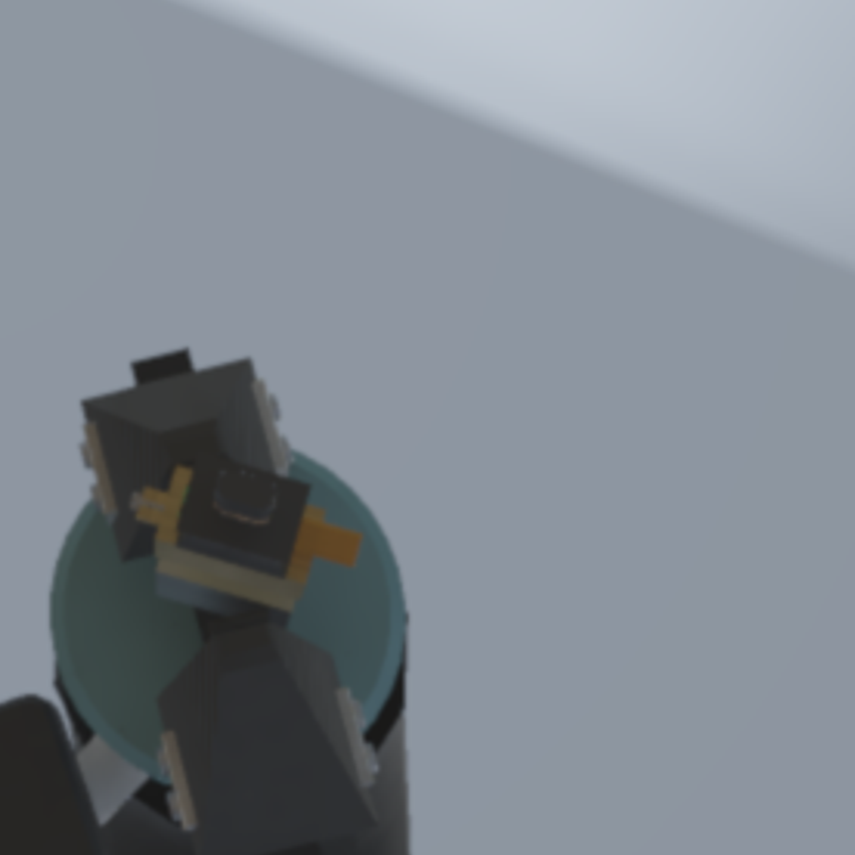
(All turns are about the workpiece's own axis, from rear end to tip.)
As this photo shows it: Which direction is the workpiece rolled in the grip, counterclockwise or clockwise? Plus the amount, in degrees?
Clockwise, 30.8 degrees

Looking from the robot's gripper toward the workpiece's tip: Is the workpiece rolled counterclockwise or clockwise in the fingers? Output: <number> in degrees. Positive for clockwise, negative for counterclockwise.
-30.8
